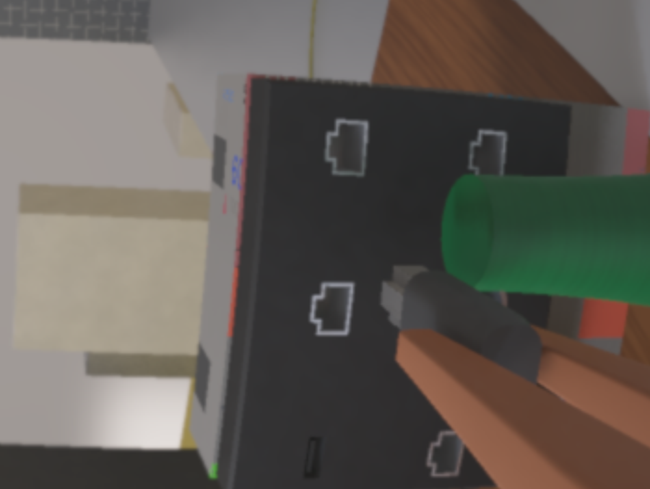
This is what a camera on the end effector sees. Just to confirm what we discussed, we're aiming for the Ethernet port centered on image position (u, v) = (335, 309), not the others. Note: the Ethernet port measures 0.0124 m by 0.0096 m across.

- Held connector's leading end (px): (405, 292)
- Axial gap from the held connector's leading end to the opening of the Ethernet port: 44.3 mm
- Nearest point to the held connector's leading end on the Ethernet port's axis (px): (400, 360)
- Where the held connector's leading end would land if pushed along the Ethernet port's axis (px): (338, 252)
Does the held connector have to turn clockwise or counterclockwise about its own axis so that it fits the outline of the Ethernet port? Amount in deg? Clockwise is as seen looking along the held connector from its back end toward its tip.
Clockwise, 2°
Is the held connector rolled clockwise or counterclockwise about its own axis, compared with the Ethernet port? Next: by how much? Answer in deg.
Counterclockwise, 2°
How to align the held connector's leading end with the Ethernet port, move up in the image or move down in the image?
Down
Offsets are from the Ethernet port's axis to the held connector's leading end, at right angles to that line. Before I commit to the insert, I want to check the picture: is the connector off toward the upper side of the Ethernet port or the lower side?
It's off toward the upper side in the picture.
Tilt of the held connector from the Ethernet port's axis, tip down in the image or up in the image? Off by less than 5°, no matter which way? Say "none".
none
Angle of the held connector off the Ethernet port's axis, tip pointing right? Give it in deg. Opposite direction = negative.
5
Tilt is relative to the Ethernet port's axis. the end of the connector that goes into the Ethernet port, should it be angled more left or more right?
left
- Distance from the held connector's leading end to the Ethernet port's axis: 15.0 mm
